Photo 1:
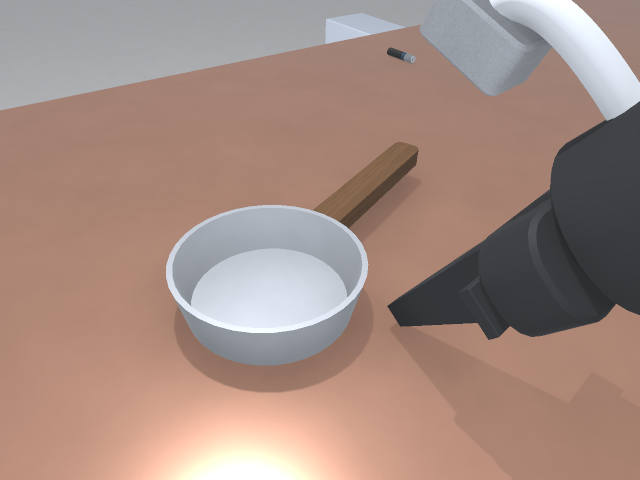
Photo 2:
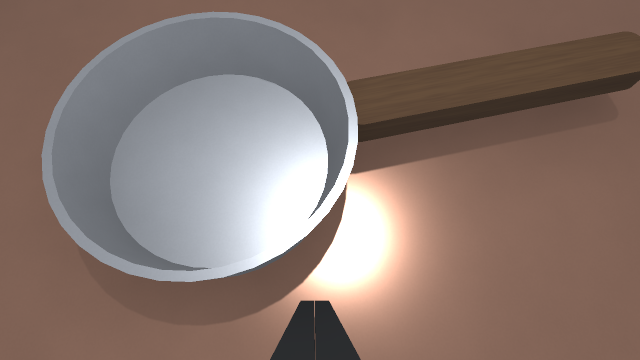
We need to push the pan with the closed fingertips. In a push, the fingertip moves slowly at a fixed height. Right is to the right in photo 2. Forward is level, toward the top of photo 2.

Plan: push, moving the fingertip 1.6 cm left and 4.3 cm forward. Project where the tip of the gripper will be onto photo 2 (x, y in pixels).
(276, 206)

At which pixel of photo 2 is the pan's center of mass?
(250, 144)

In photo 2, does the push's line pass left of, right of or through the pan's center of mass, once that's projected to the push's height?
Through it

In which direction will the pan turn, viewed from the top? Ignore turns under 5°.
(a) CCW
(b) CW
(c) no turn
c

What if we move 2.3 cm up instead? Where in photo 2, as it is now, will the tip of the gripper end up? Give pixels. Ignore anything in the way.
(314, 308)

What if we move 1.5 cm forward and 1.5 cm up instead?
(315, 264)

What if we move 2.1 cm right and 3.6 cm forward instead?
(367, 221)

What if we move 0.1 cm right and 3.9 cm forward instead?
(317, 214)
